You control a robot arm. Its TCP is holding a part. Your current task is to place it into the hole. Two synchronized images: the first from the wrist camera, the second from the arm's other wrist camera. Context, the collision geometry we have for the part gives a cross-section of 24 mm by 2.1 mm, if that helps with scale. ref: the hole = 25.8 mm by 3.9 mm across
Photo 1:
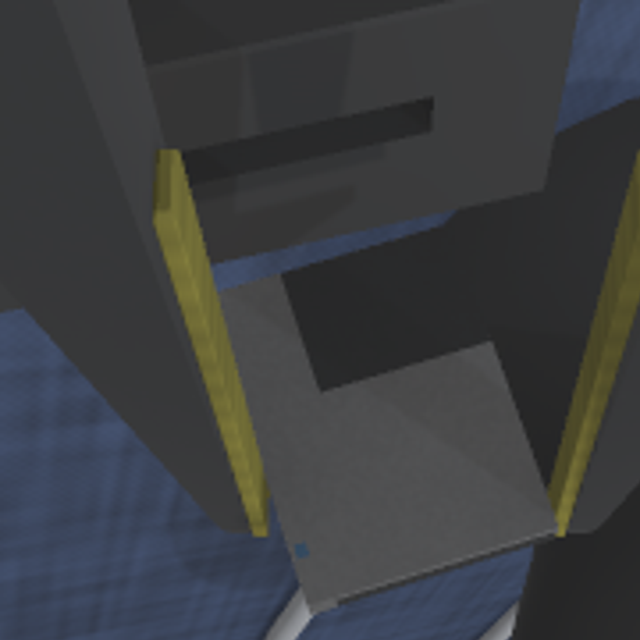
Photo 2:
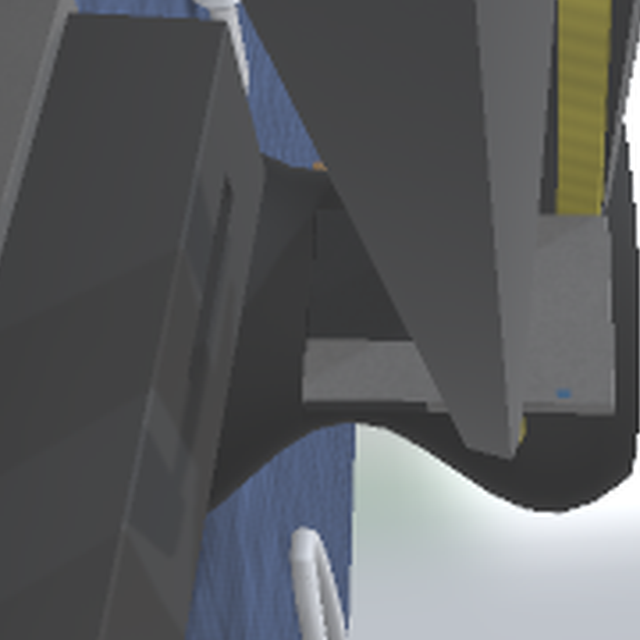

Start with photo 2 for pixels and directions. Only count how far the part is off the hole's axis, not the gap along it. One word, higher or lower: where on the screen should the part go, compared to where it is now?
higher
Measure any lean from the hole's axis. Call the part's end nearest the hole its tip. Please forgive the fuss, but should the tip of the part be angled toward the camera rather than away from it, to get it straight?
No
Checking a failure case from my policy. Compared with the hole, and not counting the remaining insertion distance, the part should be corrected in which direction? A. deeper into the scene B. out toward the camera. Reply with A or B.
B
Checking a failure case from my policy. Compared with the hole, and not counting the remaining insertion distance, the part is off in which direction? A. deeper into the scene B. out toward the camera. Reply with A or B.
A
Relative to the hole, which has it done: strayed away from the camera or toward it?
away
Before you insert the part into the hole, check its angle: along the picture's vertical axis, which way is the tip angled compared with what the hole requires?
Down
